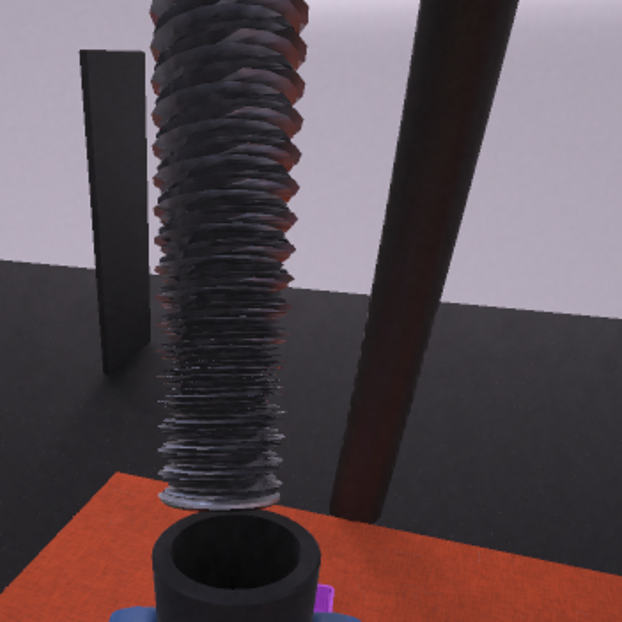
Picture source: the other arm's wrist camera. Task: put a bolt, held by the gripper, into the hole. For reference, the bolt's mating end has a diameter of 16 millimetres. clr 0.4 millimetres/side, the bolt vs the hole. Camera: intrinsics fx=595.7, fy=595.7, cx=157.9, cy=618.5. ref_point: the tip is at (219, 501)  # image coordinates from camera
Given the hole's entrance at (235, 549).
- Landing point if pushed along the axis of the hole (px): (219, 532)
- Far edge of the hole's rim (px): (235, 514)
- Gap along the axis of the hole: 4.7 mm
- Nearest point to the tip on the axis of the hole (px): (236, 518)
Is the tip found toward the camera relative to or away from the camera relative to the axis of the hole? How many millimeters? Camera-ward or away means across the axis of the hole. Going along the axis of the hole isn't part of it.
Away, 4.0 mm
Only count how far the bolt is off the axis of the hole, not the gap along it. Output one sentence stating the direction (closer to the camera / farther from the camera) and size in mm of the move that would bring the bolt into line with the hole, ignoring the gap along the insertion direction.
Move it 4.0 mm closer to the camera.
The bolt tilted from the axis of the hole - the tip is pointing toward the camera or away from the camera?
Toward
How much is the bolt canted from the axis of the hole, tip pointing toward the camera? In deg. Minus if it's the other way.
20
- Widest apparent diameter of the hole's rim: 131 px
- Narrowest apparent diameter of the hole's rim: 75 px
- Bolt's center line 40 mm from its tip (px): (226, 120)
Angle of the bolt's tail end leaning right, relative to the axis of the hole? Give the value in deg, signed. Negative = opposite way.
0
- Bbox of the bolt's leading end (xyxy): [164, 492, 275, 512]
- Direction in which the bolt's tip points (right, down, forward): [0.02, 0.93, 0.36]
